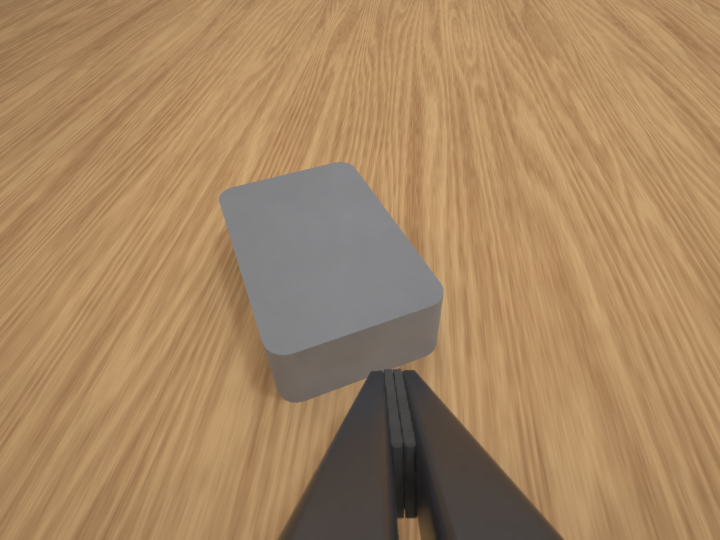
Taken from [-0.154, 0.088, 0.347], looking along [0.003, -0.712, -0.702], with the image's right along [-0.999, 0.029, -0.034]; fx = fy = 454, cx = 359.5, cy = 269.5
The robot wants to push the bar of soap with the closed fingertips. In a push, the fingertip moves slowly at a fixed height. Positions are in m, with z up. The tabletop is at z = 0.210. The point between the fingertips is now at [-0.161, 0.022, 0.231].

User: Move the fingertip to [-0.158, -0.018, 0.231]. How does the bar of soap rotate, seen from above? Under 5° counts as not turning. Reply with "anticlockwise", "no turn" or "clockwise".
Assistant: anticlockwise
